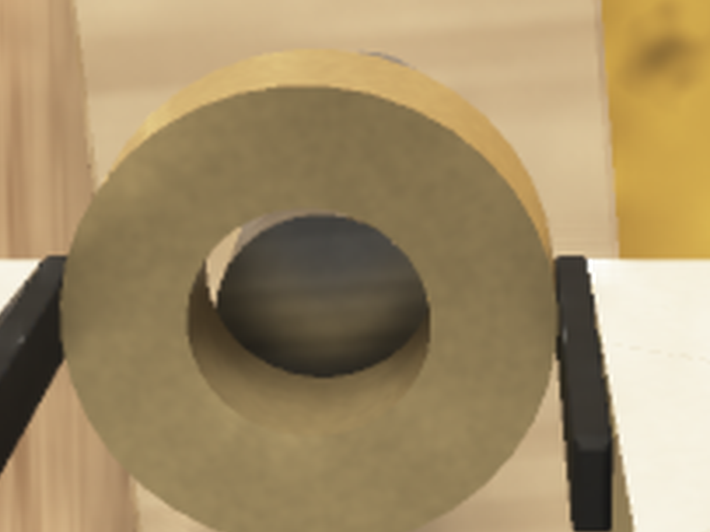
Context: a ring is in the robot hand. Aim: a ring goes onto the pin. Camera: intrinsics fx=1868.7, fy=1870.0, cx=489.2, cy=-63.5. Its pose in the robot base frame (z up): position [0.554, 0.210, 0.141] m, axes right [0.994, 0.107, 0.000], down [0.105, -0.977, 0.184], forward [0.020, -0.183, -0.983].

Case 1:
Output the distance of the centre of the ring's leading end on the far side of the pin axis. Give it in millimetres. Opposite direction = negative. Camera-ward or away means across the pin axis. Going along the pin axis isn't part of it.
-3
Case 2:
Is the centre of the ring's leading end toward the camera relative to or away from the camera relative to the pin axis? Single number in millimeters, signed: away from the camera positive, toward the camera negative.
-3
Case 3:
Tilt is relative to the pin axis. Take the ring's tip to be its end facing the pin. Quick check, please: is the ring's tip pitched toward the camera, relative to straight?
Yes
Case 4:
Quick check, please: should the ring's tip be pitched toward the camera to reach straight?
No
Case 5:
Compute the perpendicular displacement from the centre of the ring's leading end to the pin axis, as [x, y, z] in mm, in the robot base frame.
[0.2, -3.1, 0.0]
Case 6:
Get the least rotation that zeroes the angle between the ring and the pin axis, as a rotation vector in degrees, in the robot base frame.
[-2, 0, 0]
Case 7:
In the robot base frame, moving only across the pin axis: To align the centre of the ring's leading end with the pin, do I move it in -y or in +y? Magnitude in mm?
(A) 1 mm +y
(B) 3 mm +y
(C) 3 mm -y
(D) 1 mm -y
C
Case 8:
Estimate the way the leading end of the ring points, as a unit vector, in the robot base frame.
[0.00, 0.03, -1.00]
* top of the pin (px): [322, 317]
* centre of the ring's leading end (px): [321, 271]
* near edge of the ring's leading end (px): [372, 54]
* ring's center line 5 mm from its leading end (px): [311, 311]
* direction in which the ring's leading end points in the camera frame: [0.00, -0.22, 0.98]
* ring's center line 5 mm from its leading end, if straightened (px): [312, 308]
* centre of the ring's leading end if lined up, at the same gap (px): [319, 329]
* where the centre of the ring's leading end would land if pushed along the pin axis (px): [323, 261]
